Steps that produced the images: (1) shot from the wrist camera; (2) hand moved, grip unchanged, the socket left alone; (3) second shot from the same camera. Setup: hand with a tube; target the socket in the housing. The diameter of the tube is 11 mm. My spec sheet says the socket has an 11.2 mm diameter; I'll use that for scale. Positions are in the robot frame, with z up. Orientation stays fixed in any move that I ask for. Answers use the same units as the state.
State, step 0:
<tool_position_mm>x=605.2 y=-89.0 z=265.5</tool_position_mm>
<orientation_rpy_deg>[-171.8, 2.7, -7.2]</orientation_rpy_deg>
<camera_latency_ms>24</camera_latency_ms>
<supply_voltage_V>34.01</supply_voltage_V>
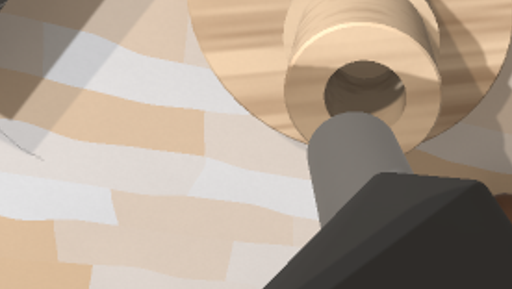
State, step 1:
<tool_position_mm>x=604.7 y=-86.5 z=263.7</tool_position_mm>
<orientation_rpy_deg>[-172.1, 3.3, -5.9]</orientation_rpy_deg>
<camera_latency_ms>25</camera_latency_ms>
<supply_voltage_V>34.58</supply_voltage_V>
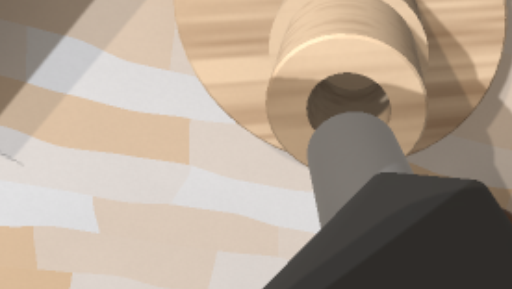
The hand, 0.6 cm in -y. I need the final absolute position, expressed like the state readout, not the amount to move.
x=604.7 y=-92.5 z=263.7
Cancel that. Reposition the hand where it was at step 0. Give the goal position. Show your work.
Now at x=604.7 y=-86.5 z=263.7
Move by x=0.5 y=-2.5 z=1.8
x: 604.7 + 0.5 = 605.2
y: -86.5 - 2.5 = -89.0
z: 263.7 + 1.8 = 265.5
=> x=605.2 y=-89.0 z=265.5
